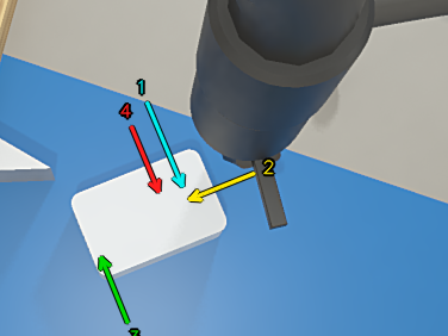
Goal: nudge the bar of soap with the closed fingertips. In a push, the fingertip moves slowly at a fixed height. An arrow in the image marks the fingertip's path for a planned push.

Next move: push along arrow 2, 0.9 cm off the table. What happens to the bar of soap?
It slides along with almost no turn.
